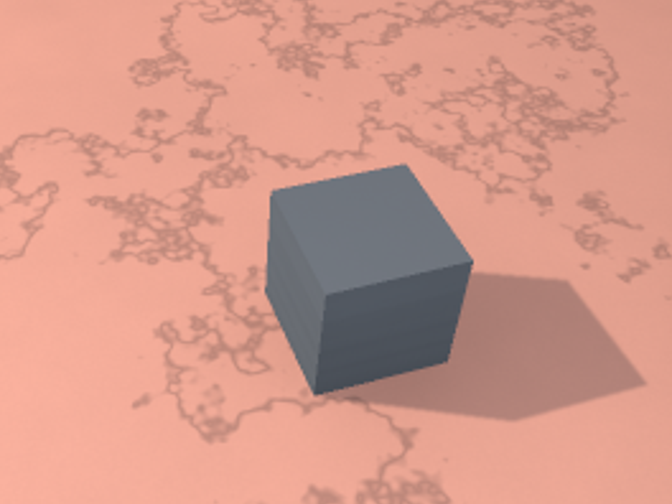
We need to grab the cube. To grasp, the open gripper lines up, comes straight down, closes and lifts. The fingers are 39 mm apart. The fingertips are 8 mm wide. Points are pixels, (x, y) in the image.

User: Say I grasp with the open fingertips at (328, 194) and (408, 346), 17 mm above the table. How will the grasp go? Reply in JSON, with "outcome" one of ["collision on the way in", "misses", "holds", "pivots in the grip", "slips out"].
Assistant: {"outcome": "holds"}
